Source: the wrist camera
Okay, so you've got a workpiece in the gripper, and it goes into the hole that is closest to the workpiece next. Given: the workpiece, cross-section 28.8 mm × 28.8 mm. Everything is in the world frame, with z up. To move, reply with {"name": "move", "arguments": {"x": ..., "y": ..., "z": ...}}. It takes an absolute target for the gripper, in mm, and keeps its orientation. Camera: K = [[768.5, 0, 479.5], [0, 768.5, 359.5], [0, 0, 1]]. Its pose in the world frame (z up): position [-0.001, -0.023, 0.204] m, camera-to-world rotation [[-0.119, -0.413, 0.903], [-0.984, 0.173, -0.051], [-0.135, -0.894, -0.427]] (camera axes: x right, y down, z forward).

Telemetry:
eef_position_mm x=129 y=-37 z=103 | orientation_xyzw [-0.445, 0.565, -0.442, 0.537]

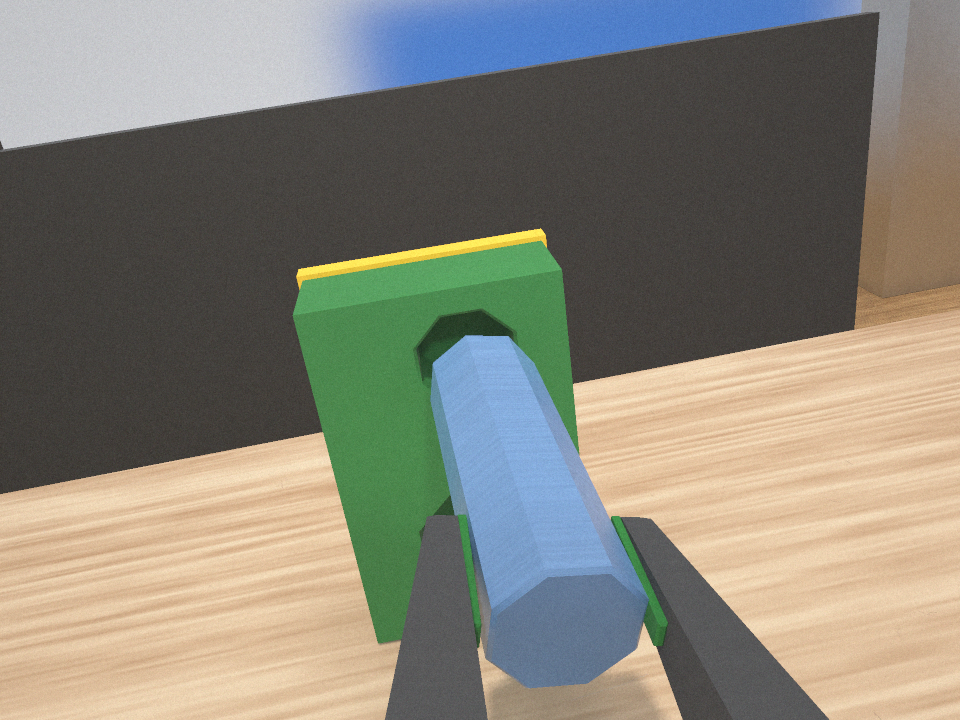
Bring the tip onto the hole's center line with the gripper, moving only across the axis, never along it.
{"name": "move", "arguments": {"x": 129, "y": -35, "z": 103}}
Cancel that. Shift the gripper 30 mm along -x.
{"name": "move", "arguments": {"x": 99, "y": -37, "z": 103}}
